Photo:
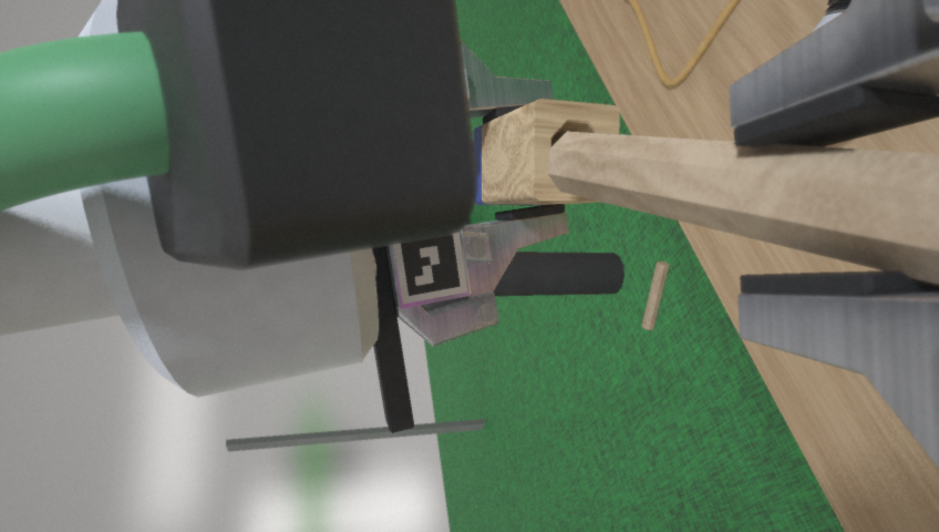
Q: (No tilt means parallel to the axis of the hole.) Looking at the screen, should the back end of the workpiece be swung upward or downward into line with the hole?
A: upward
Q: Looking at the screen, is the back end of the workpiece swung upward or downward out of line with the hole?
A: downward
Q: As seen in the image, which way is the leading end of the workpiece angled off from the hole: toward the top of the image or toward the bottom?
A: top
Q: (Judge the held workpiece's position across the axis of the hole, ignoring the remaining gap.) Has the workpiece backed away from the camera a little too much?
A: No
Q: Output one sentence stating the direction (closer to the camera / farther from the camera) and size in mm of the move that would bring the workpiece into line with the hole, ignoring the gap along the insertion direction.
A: Move it 6.1 mm farther from the camera.
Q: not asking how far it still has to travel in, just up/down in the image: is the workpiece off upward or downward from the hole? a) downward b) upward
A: a
